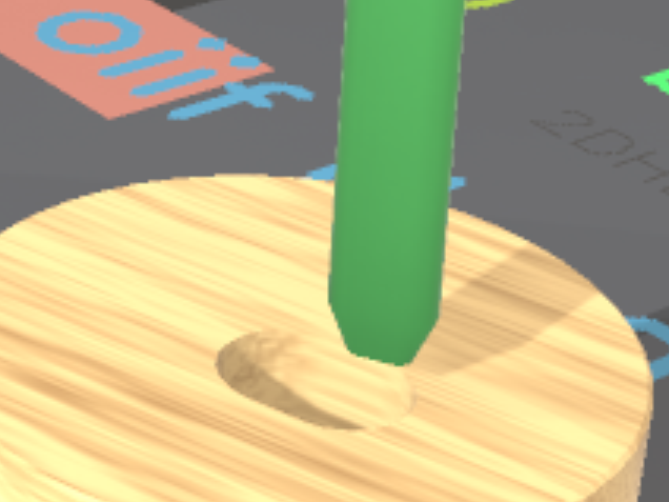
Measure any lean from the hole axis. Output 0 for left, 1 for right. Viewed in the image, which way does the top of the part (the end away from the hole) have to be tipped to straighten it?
1
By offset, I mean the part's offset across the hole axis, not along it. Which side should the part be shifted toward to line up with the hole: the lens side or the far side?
the far side
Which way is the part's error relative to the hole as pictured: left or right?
Right
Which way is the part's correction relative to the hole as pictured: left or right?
Left
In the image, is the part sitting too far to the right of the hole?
Yes
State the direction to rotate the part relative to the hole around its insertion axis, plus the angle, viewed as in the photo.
clockwise, 8°
